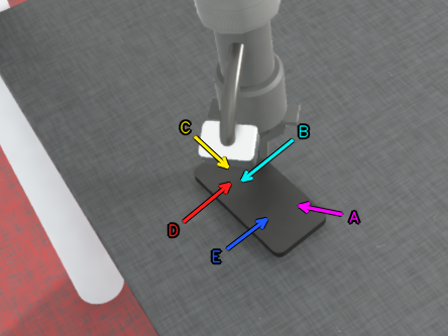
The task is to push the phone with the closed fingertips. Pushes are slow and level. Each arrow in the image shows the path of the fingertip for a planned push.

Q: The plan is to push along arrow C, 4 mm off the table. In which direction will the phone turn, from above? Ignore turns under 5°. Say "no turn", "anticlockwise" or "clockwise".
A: no turn
